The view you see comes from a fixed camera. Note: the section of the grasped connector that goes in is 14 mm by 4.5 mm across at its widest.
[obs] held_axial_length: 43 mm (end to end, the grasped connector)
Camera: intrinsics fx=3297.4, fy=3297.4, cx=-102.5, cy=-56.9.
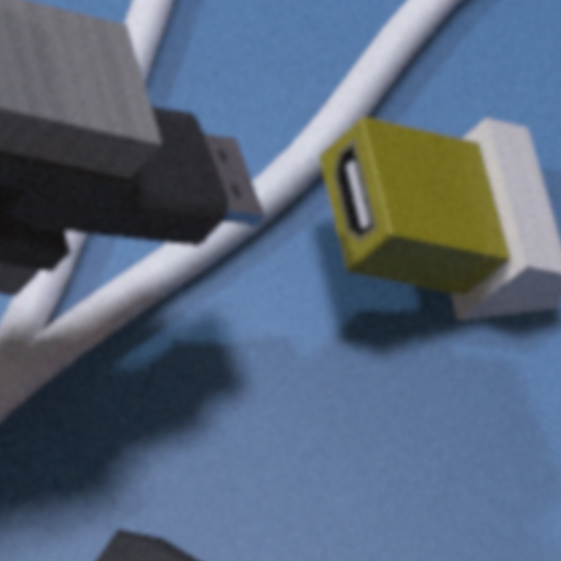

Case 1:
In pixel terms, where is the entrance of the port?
[353, 193]

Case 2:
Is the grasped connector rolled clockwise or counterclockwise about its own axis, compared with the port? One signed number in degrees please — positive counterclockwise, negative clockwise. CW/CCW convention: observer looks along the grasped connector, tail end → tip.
5.0

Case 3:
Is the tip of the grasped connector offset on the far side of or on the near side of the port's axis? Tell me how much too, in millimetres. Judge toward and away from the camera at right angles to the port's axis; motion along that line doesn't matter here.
Near side, 3.9 mm

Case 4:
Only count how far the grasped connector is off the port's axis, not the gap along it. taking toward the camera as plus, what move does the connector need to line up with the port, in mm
-3.9 mm

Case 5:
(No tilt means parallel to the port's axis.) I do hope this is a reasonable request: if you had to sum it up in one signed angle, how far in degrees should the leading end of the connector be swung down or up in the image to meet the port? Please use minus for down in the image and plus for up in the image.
-3.4°

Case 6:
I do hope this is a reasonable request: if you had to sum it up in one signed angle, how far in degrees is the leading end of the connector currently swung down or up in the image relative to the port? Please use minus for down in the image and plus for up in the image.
+3.4°

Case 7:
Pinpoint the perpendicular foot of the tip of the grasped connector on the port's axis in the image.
[231, 167]

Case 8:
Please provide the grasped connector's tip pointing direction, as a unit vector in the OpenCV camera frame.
[0.83, 0.14, 0.53]

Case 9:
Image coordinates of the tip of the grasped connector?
[243, 185]

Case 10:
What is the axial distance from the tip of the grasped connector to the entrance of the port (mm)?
22.9 mm

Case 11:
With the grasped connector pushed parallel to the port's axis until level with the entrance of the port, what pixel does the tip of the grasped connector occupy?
[365, 210]
